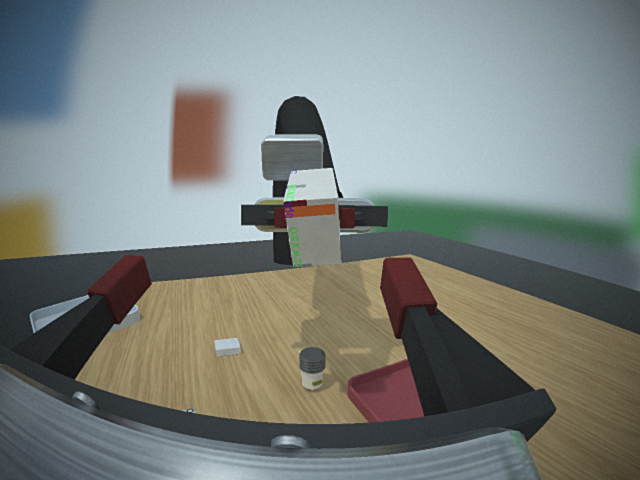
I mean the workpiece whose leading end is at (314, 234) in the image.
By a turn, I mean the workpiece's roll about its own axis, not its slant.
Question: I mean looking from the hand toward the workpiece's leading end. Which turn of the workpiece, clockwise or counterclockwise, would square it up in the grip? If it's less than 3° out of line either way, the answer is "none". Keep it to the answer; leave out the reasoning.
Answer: Counterclockwise
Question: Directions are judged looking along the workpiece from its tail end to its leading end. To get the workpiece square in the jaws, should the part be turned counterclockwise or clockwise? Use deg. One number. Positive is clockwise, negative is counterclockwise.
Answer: -6
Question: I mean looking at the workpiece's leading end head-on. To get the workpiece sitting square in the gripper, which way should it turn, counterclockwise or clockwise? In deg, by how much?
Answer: Clockwise, 6°
